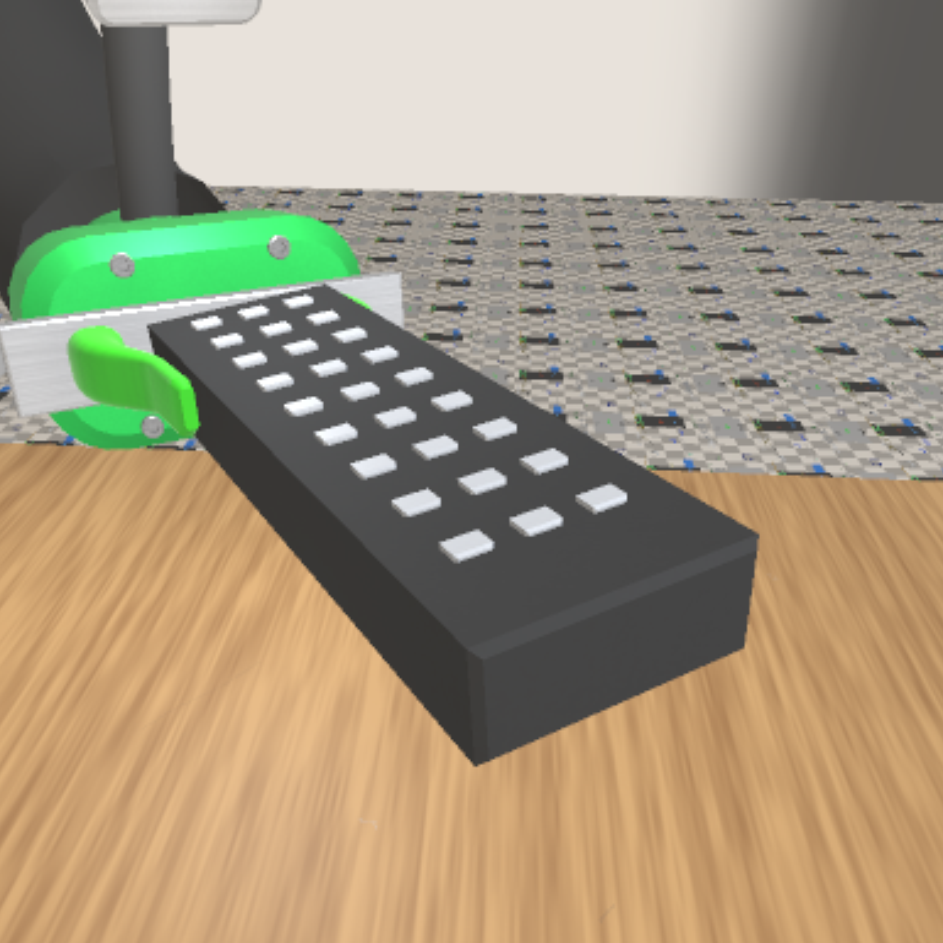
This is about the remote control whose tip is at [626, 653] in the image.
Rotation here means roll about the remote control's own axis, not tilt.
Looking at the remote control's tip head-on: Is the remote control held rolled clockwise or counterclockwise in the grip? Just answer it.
counterclockwise
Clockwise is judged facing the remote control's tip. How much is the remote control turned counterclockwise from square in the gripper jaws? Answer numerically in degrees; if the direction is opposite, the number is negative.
5
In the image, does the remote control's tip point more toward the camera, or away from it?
toward
